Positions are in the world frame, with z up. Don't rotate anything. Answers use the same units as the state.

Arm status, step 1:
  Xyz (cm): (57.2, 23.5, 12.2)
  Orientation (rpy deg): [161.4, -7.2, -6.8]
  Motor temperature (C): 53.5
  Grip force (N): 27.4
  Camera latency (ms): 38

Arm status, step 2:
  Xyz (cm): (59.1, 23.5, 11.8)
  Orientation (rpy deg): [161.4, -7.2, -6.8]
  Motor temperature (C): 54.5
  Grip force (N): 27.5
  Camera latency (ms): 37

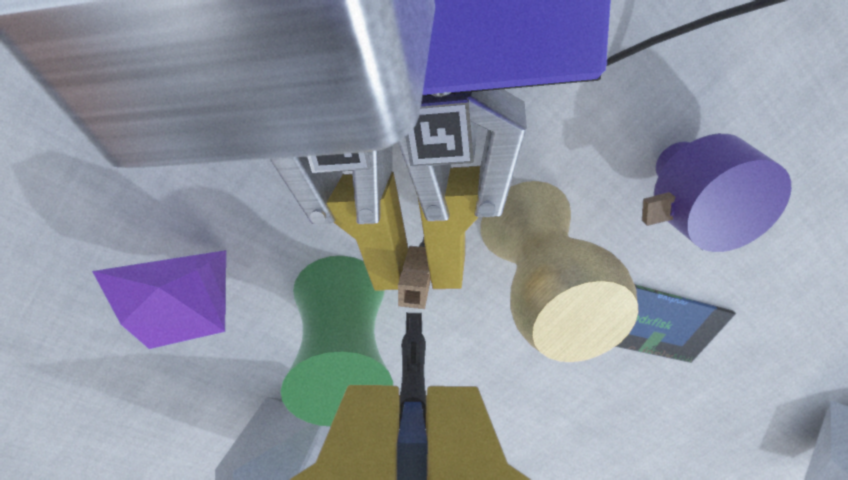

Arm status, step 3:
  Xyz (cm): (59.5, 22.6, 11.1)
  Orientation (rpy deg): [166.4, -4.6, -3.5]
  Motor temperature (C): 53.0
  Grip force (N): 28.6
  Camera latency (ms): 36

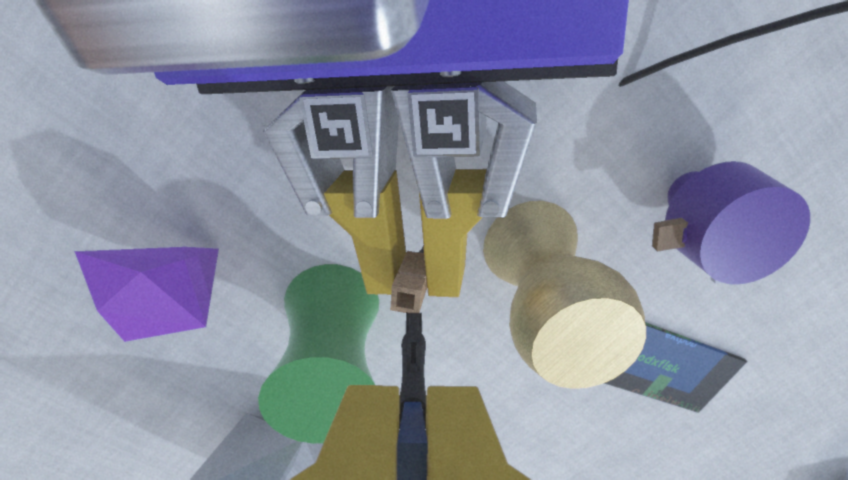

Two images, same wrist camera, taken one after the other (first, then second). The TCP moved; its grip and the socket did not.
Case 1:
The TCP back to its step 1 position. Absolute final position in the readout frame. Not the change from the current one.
(57.2, 23.5, 12.2)
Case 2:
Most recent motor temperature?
53.0 C
